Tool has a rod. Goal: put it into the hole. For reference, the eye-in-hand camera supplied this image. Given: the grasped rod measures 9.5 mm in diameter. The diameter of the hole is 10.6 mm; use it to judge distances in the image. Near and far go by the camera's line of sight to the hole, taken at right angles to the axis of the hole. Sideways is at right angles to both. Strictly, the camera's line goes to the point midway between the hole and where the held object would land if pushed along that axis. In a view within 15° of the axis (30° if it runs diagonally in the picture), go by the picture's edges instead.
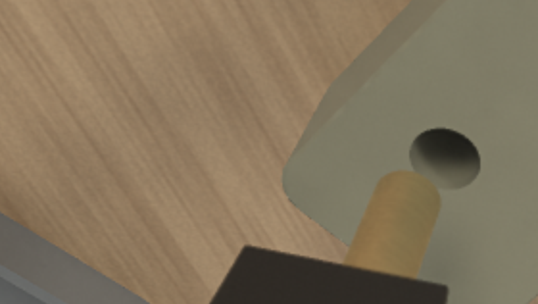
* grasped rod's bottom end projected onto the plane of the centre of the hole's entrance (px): (423, 158)
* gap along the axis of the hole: 11 mm
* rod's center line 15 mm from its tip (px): (385, 256)
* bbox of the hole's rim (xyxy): [409, 128, 480, 189]
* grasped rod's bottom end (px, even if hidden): (408, 196)
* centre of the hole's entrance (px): (445, 159)
